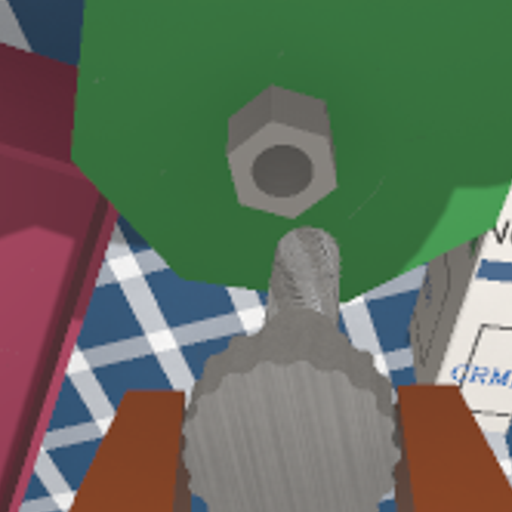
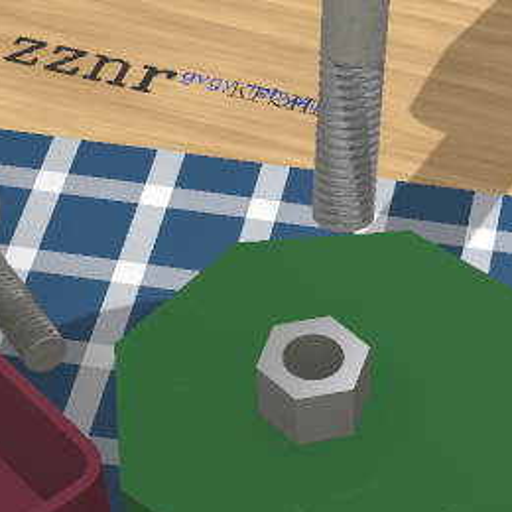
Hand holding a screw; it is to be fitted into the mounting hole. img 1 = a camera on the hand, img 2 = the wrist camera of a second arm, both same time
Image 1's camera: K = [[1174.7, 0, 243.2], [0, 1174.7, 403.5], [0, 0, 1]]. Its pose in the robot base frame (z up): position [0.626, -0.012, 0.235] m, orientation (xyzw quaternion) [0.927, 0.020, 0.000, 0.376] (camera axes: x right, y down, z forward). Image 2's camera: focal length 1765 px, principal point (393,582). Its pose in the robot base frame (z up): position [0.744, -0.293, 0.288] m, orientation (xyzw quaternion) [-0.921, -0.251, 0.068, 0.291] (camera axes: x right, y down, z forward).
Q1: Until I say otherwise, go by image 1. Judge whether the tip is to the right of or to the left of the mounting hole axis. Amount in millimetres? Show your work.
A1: Tip at (307,256), mounting hole at (282,171)
Gap along the axis ≈ 29.8 mm
Pushed straight in, it lands at (303,148)
Its miss has a component of 21.1 px to the right
Scale that way ≈ 5.93 px/mm
Offset = 21.1 / 5.93 = 3.6 mm
Answer: right, 3.6 mm

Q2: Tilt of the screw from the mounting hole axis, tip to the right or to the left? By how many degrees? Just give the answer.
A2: right, 3°

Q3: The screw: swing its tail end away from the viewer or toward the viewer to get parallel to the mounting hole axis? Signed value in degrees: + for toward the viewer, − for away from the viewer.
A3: -14

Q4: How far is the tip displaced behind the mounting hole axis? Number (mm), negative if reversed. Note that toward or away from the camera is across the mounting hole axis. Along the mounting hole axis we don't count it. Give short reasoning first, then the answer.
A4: Image 1: tip at (307,256), mounting hole at (282,171)
Image 2: tip at (342,217), mounting hole at (313,357)
Let g be the gap along the axis, d the offset away from image 1's camera, and s the offset to the right in image 1
s ≈ 3.6 mm
In image 1 it looks 12.5 mm out along the axis: 0.54 g + 0.84 d - 0.01 s = 12.5
In image 2 it looks 21.6 mm out along the axis: 0.67 g - 0.66 d - 0.34 s = 21.6
Solving: g = 29.9 mm, d = -4.3 mm
Answer: -4.3
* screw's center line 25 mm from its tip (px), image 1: (300,331)
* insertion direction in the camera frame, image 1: [0.01, -0.70, 0.72]
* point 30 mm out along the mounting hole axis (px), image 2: (310,227)
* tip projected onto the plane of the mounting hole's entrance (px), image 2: (343,346)
